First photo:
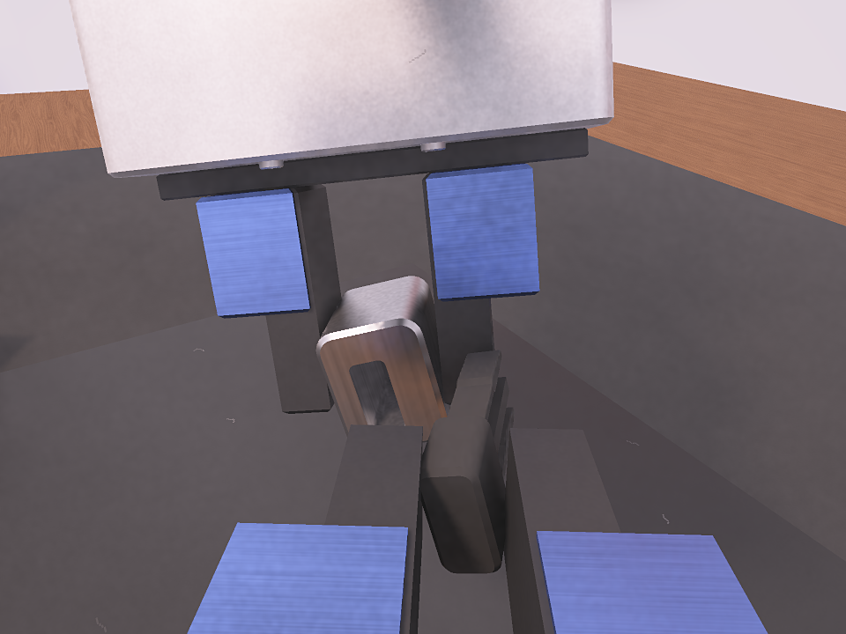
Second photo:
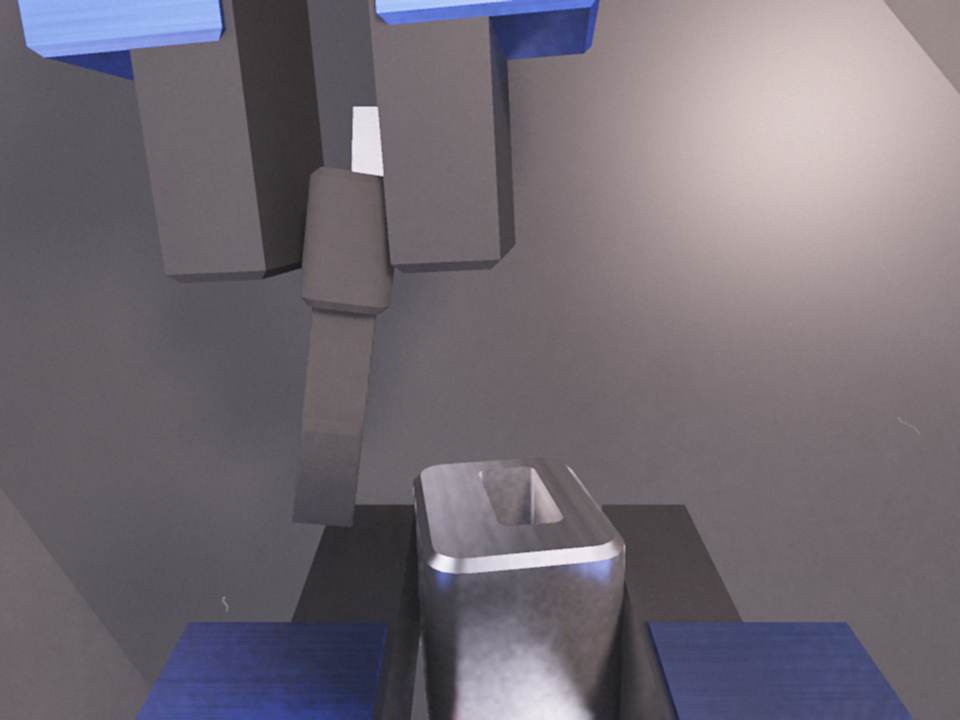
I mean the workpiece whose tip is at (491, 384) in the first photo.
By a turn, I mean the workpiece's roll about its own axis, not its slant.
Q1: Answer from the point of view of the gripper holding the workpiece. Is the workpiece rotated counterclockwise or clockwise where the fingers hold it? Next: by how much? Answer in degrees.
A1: counterclockwise, 15°
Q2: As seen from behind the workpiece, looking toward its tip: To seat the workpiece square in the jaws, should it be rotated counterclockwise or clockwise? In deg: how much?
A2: clockwise, 15°
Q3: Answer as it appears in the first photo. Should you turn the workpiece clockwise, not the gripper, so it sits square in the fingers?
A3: yes
